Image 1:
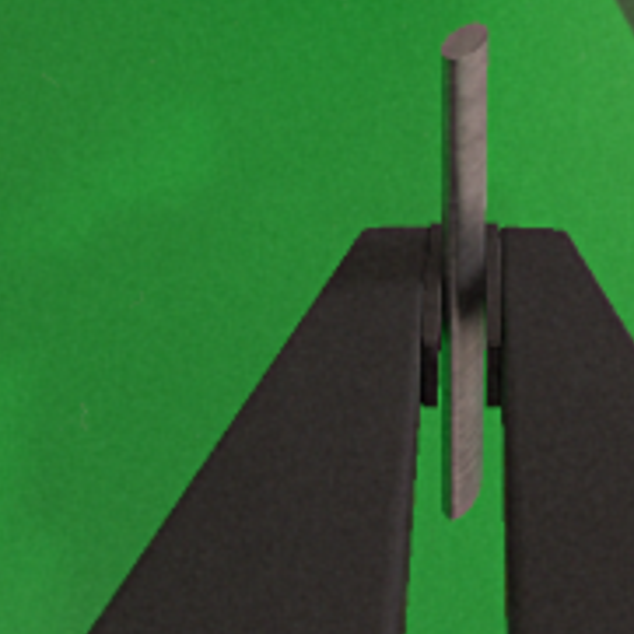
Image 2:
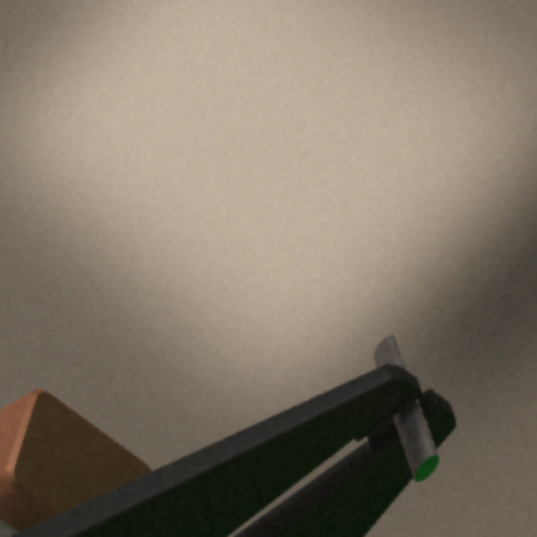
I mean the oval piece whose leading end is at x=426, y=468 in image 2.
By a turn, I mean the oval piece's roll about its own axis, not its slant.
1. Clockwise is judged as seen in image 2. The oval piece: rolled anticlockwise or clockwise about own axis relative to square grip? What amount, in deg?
Anticlockwise, 15°
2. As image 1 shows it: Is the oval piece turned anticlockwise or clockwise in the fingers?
Clockwise
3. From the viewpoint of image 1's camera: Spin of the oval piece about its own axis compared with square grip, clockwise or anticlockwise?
Clockwise
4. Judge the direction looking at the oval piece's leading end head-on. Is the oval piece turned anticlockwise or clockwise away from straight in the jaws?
Anticlockwise
